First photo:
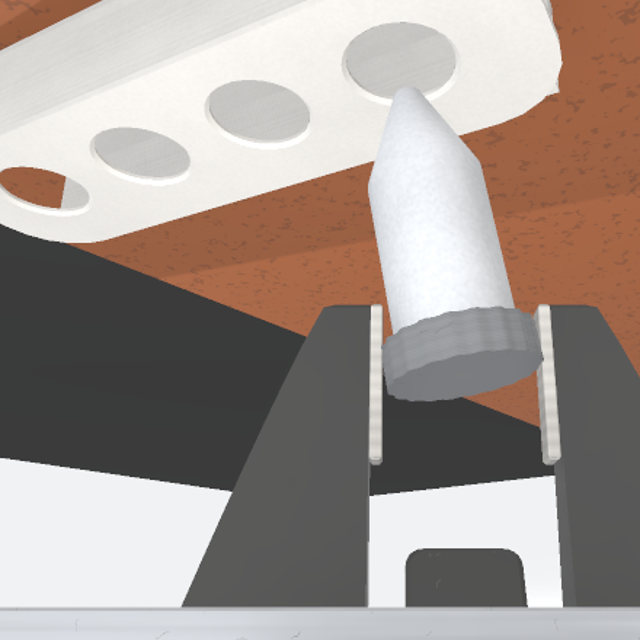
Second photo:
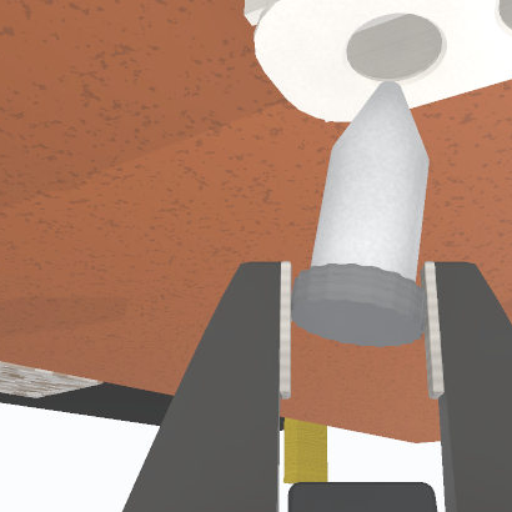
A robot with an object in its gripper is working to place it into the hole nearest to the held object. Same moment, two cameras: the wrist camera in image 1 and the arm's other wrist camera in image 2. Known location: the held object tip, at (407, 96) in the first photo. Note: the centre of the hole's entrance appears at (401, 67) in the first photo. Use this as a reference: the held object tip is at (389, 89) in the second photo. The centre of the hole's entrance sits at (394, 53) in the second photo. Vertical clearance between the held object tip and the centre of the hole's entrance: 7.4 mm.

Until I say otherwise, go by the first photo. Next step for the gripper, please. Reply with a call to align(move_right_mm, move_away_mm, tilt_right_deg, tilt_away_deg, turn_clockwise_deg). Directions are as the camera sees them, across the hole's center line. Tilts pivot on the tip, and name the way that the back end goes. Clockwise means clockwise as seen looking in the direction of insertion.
align(-1.0, 1.7, -10, -1, 0)
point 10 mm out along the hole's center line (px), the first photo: (401, 115)
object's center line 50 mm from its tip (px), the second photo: (355, 323)
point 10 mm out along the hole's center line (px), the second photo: (396, 94)
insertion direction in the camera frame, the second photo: [0.00, -0.94, 0.34]
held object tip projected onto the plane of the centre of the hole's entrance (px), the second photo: (388, 59)
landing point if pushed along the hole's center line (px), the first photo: (406, 60)
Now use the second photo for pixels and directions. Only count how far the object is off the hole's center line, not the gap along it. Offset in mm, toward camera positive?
-2 mm
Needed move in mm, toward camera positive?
2 mm
